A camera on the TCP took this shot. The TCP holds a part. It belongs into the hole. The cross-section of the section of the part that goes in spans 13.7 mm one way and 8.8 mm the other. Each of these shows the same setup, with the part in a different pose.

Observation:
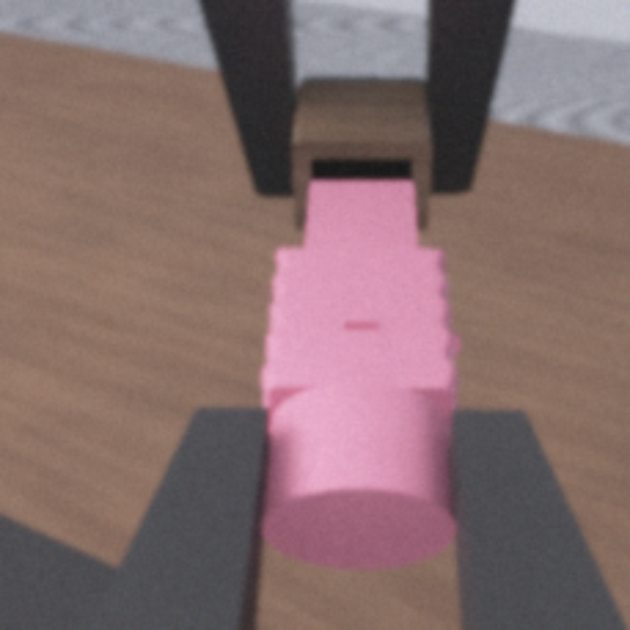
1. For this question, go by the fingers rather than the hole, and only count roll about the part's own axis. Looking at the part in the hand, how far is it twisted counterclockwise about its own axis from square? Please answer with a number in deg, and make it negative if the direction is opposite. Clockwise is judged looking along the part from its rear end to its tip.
0
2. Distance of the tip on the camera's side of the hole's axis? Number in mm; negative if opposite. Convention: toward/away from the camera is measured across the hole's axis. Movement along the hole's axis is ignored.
0.0
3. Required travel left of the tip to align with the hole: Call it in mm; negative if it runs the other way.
0.0
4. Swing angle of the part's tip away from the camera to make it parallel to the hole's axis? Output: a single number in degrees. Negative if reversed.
0

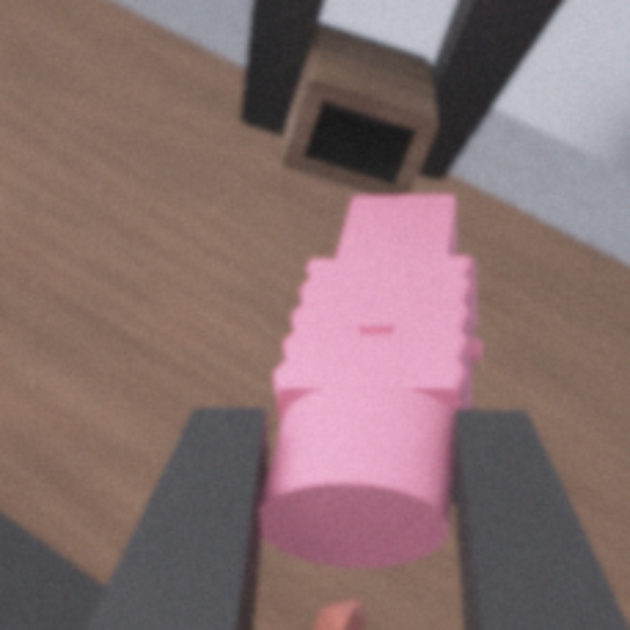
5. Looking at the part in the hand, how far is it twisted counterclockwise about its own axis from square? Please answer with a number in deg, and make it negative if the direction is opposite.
+5
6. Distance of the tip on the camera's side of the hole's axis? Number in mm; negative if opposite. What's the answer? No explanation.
-6.4
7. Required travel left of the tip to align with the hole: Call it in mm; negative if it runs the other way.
+6.2
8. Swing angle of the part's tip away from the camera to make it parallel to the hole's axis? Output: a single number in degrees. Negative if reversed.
-3

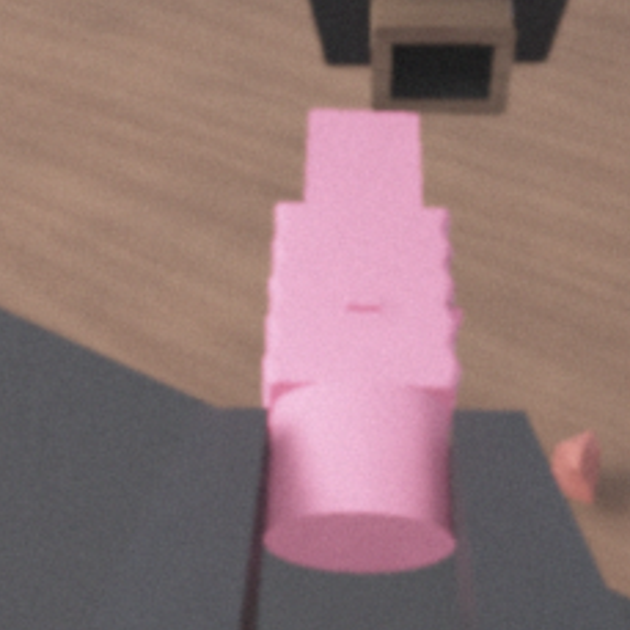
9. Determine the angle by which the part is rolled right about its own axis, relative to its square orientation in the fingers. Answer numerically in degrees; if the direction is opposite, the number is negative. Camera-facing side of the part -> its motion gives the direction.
+2
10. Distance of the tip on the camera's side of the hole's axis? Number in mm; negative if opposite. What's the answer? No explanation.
-0.3
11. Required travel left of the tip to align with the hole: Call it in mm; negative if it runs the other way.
-10.9
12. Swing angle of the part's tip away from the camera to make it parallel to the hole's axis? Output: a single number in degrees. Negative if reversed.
0
